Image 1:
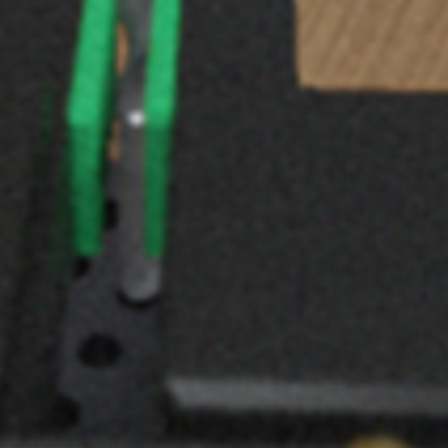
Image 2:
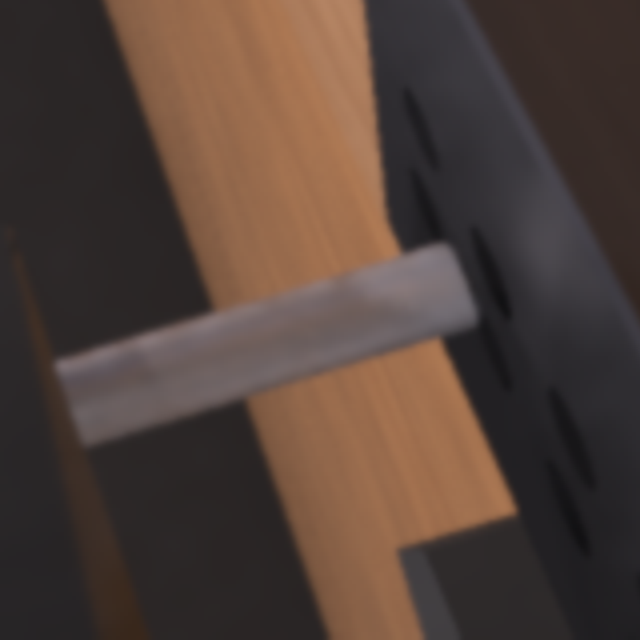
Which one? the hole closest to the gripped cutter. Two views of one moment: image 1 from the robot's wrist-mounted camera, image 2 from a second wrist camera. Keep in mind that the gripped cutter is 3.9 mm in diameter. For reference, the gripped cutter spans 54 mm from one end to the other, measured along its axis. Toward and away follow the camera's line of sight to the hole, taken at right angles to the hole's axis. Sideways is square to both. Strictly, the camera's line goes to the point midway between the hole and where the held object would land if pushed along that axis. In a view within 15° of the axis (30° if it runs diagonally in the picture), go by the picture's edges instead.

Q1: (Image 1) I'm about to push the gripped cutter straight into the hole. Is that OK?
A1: Yes. It's lined up and straight, so slide it straight in.
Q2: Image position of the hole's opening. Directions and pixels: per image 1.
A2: x=138, y=292
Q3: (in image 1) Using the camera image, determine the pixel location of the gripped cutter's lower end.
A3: x=139, y=286
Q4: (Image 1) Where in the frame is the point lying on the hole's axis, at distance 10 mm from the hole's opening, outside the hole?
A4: x=137, y=222
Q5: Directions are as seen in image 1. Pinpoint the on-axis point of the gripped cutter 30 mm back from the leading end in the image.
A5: x=136, y=54
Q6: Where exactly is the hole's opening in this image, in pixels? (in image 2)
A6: x=491, y=272
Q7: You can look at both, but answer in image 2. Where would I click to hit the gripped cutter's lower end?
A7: x=466, y=281
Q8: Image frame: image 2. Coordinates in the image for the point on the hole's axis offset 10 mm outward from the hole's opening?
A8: x=287, y=335
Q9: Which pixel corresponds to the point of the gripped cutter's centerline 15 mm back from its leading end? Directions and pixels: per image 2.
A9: x=162, y=375
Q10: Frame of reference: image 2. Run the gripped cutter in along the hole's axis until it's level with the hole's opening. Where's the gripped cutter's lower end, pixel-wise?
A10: x=492, y=274
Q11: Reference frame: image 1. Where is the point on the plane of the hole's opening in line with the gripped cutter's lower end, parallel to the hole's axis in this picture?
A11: x=139, y=294
